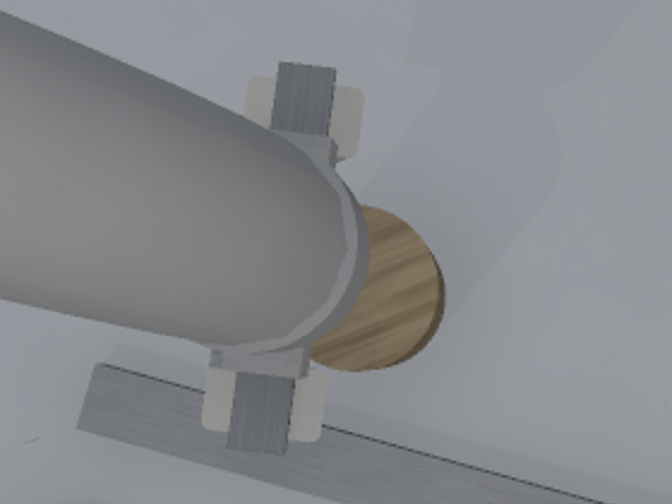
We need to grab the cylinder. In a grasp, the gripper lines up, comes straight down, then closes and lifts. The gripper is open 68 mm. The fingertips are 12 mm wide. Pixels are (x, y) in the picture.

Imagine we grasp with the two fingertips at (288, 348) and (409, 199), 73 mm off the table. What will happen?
It's held firmly, and lifts cleanly.
